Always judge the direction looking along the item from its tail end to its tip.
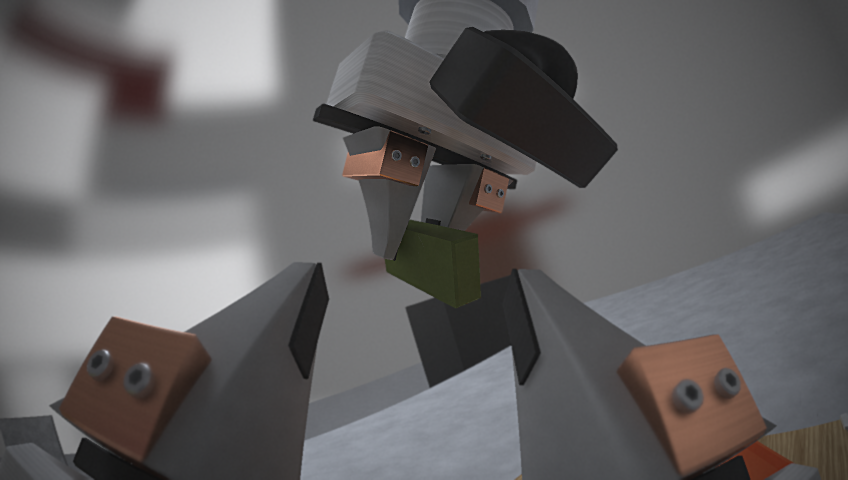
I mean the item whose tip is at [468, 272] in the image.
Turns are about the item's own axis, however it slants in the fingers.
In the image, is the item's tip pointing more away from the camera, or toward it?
Toward
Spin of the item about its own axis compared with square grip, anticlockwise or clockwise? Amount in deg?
22° clockwise
